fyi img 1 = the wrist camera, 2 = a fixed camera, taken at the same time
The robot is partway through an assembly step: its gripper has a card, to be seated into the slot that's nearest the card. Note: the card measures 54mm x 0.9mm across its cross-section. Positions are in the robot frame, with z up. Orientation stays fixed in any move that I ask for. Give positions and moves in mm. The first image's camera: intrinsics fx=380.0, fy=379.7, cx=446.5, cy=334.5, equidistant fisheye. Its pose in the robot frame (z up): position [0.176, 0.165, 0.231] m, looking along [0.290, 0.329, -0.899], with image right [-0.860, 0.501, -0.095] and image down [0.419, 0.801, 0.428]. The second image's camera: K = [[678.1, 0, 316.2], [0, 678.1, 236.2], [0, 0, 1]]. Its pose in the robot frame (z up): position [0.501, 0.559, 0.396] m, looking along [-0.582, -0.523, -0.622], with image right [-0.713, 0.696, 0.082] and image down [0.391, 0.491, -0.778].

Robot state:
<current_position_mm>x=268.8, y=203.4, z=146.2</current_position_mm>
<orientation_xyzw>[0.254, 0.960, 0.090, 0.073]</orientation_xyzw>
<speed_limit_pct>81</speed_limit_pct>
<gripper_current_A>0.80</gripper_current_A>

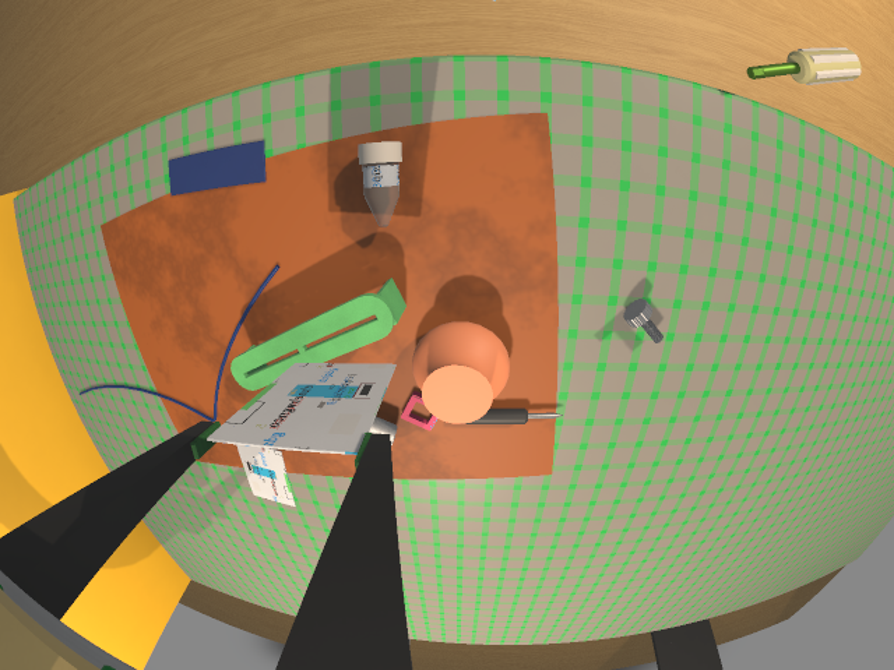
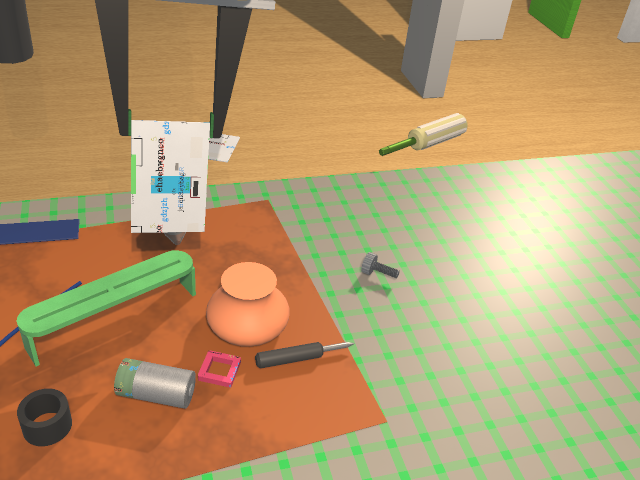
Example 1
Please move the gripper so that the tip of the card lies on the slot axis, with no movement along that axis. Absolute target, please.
x=285.2, y=195.7, z=146.2
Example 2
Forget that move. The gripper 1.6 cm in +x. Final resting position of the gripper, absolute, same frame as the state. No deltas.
x=284.8, y=203.4, z=146.2
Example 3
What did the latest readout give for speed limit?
81%
